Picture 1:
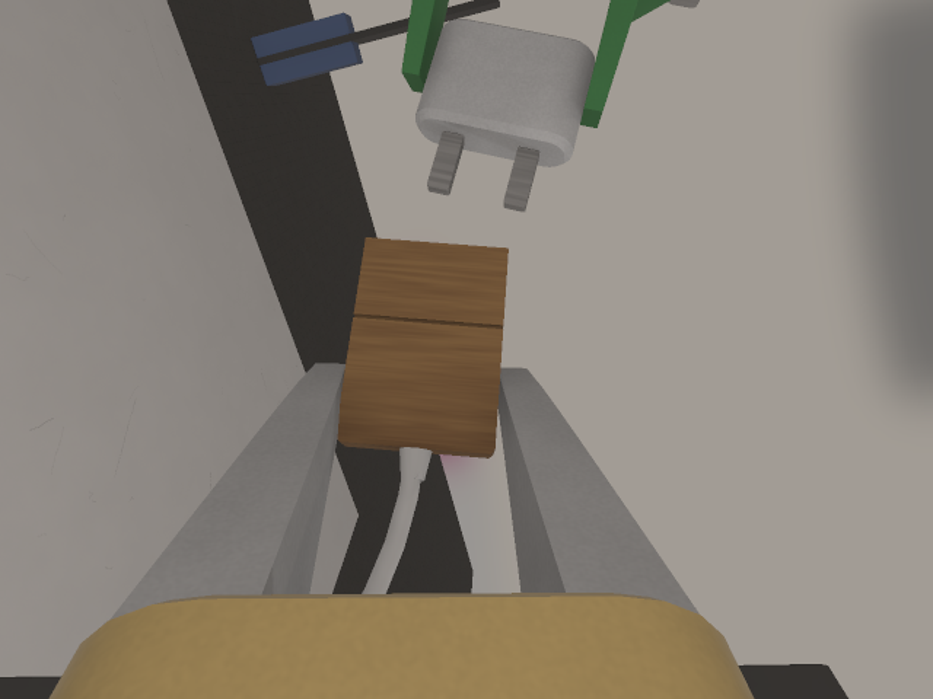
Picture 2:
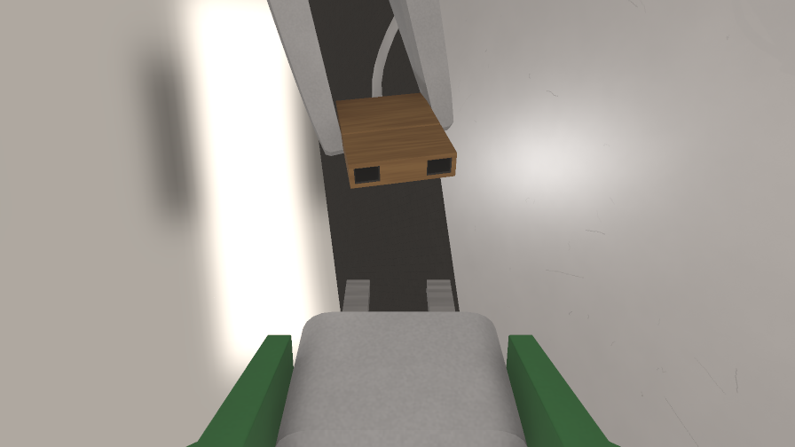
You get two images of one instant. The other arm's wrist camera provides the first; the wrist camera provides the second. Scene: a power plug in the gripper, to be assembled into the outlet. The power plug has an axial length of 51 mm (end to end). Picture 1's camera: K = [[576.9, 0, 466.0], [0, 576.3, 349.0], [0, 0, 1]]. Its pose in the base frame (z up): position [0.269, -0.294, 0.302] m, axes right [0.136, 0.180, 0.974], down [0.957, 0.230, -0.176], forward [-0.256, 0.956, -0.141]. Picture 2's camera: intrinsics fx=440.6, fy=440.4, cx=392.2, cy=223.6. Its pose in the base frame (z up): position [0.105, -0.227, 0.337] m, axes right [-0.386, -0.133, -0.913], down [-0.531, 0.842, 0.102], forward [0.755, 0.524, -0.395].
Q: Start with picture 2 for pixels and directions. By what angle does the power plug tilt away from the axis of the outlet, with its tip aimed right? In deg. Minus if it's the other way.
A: 8
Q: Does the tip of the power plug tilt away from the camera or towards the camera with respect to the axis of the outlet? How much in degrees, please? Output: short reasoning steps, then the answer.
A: If it were straight, the power plug would be seen about 48° from end-on
It's seen about 40° from end-on
Its tail end leans 48 - 40 = 8° towards the camera, so its tip points away from the camera
Final answer: Away, 8°
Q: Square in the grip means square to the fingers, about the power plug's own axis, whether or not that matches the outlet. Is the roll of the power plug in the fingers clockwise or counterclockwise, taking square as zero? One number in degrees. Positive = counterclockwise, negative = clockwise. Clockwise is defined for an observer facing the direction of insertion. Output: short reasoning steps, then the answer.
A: Across its tip, its midline runs from [347, 284] to [449, 284]
Square in the fingers, that would run from [347, 284] to [449, 284]
So it's rolled about 0°
Final answer: 0
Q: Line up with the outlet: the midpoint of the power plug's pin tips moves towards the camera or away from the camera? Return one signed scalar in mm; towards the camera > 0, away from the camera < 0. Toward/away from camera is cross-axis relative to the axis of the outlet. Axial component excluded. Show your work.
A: Picture 2: tip at [398, 284], outlet at [403, 170]
Picture 1: tip at [475, 199], outlet at [437, 251]
Let g be the gap along the axis, d the offset away from picture 2's camera, and s the offset to the right in picture 2
s ≈ -11.1 mm
In picture 2 it looks 28.8 mm out along the axis: 0.56 g + 0.83 d + 0.06 s = 28.8
In picture 1 it looks 15.5 mm out along the axis: 0.88 g - 0.46 d + 0.06 s = 15.5
Solving: g = 27.3 mm, d = 17.1 mm
Final answer: 17.1
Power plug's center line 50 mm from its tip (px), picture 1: [518, 47]
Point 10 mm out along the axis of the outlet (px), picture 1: [441, 214]
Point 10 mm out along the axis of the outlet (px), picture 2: [410, 189]
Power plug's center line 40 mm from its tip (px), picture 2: [400, 413]
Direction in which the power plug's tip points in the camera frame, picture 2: [0.00, -0.54, 0.84]
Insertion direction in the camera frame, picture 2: [-0.18, -0.62, 0.76]
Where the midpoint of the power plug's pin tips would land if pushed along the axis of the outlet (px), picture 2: [382, 223]
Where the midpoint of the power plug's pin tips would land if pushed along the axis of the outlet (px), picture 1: [467, 288]
